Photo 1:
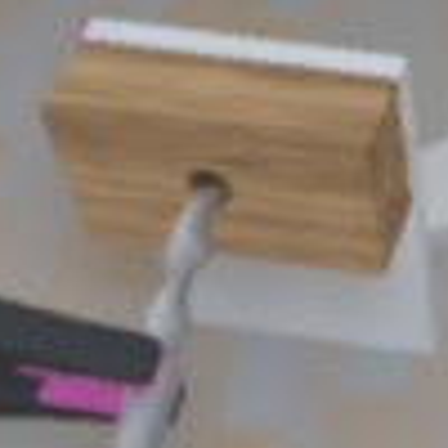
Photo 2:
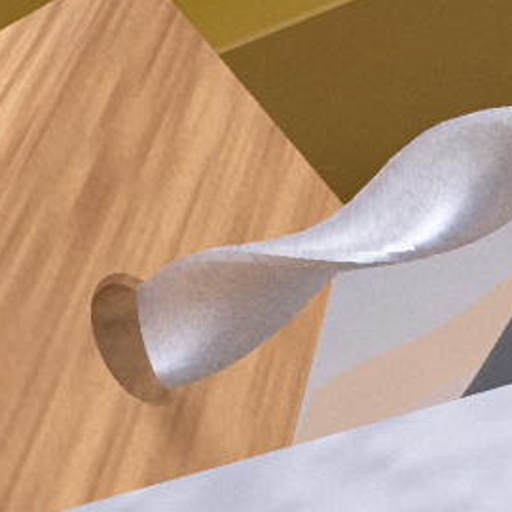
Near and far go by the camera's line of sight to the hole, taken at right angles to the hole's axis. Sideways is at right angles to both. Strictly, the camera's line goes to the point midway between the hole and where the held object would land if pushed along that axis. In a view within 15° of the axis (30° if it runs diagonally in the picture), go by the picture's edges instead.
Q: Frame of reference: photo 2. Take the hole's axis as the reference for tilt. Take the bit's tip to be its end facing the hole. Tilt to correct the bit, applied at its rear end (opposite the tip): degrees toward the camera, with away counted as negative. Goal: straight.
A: 8°
